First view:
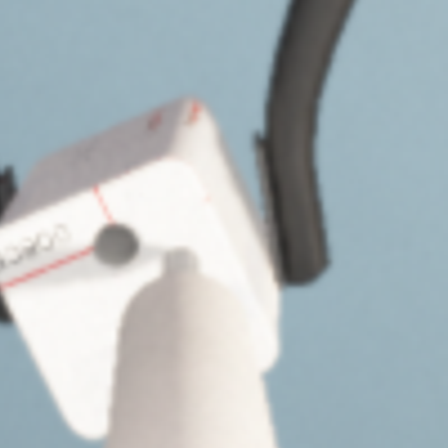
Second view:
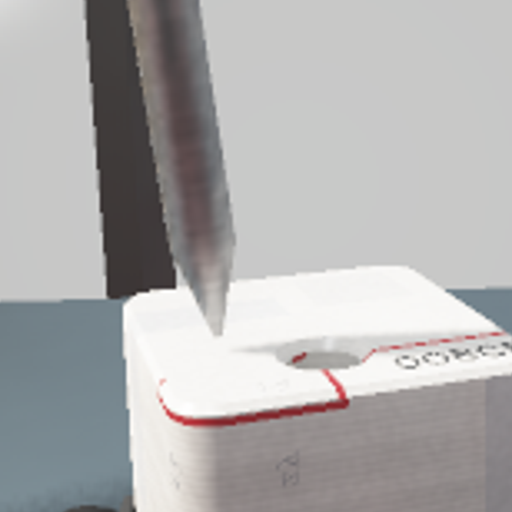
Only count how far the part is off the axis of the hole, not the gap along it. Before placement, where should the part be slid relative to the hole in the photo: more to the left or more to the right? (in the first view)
It should be slid more to the left.
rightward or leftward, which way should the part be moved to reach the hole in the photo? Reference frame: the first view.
leftward
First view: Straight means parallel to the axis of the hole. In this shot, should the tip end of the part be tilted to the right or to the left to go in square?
It should be tilted to the right.
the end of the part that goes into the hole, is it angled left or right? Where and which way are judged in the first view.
left
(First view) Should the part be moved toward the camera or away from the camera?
away from the camera
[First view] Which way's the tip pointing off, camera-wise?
Away from the camera.
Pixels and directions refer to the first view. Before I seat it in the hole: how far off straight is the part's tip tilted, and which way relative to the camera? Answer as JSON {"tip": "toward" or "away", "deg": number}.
{"tip": "away", "deg": 7}
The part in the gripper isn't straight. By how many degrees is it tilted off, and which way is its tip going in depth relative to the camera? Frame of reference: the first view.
7°, tip away from the camera
